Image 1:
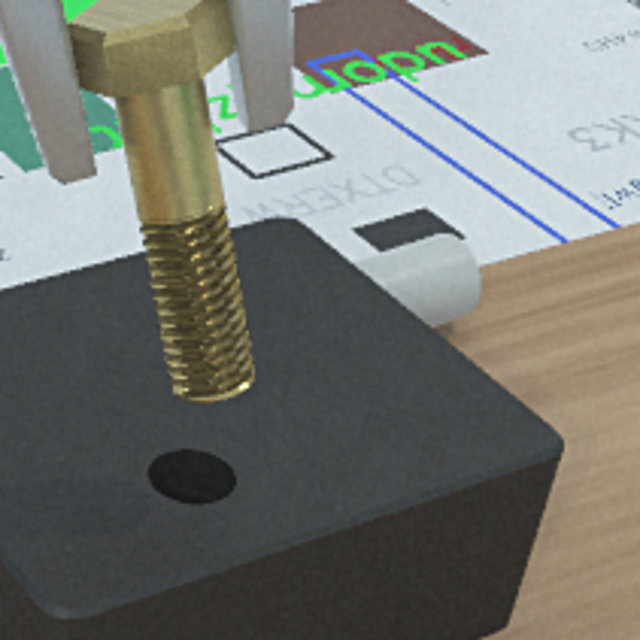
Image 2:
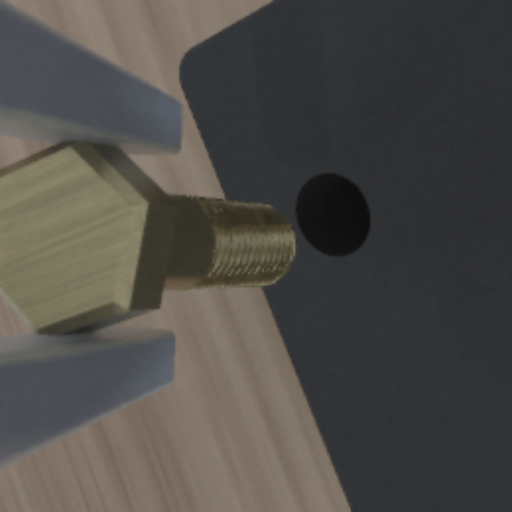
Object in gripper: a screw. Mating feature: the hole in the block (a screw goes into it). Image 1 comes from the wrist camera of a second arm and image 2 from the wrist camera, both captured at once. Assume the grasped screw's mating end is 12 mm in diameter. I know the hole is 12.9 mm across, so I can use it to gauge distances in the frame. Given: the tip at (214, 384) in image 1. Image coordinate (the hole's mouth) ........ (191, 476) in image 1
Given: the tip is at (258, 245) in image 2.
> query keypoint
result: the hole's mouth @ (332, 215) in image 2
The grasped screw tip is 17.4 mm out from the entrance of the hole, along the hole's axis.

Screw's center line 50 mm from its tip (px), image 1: (147, 28)
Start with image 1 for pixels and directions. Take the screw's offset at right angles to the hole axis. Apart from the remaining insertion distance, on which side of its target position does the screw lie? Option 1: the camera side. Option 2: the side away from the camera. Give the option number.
1
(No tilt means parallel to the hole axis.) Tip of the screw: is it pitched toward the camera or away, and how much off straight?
Toward, 7°
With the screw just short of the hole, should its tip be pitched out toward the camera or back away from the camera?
Back away from the camera
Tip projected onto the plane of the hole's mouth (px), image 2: (323, 219)
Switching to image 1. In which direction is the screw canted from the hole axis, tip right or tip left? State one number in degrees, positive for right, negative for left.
17
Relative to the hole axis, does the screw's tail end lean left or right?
Left
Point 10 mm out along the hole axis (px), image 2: (296, 229)
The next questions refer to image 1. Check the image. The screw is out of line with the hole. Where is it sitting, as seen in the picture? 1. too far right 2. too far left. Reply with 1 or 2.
1
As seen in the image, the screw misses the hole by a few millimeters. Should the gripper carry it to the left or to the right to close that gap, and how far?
To the left, 1.2 mm
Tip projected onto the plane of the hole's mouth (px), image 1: (199, 482)
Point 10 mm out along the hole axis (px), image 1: (200, 421)
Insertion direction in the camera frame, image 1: [-0.03, 0.73, 0.68]
